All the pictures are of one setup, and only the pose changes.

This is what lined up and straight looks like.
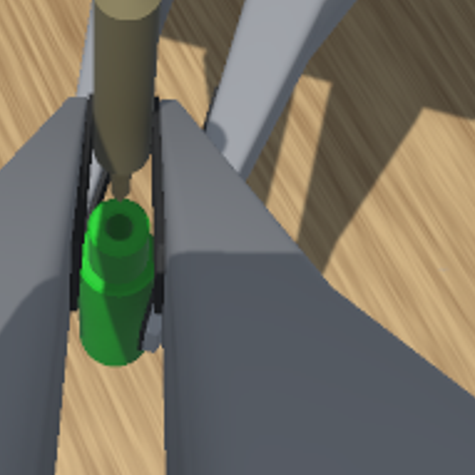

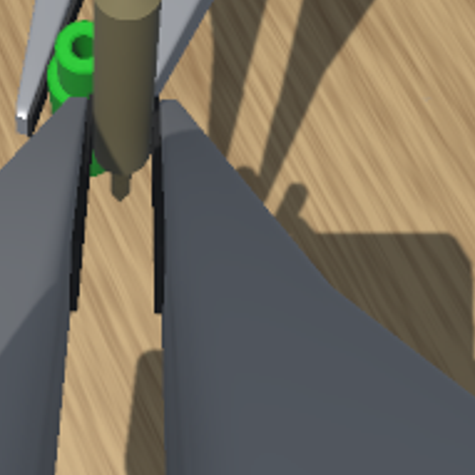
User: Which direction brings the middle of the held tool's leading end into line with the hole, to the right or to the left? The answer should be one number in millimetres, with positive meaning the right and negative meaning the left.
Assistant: -4.2
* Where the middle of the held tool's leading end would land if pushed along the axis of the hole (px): (119, 224)

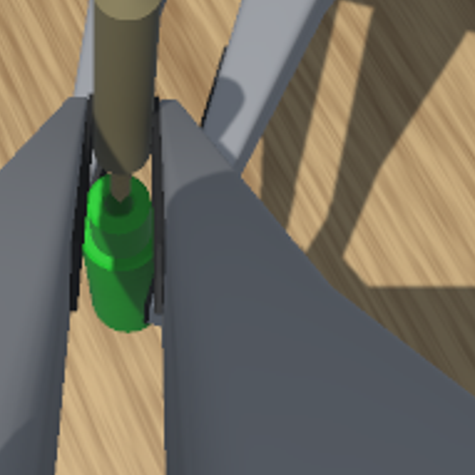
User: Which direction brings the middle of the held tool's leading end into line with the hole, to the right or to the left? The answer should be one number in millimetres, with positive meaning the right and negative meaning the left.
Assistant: -0.2
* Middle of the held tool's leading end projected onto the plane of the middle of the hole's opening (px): (120, 203)
